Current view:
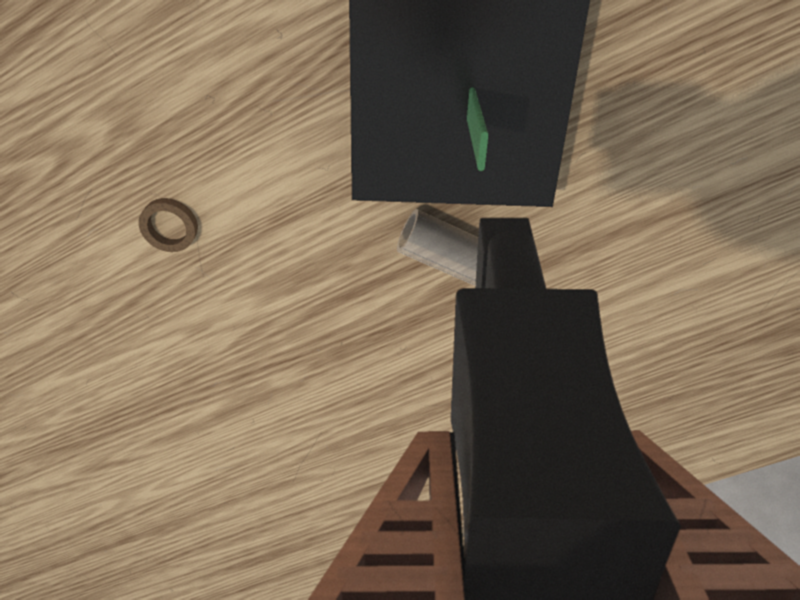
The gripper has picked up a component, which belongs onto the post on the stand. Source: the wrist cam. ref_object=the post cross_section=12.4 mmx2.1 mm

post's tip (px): (482, 151)
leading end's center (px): (500, 257)
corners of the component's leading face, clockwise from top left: (479, 216), (529, 216), (520, 295), (474, 295)
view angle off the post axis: 22.5 degrees
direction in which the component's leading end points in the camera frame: [0.03, -0.59, 0.81]
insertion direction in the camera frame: [0.00, -0.57, 0.82]

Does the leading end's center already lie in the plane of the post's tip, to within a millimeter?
no
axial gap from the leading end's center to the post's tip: 62.0 mm
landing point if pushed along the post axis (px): (477, 154)

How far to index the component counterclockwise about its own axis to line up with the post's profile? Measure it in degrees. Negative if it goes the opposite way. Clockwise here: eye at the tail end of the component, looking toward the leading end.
-2.6

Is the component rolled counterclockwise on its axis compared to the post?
yes

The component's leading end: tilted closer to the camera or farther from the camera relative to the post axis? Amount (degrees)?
closer, 1.2 degrees

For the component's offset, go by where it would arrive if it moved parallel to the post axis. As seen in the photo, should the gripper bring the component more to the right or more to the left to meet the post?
It should bring it more to the right.

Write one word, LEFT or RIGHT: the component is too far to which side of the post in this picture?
LEFT

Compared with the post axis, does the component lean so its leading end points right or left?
right
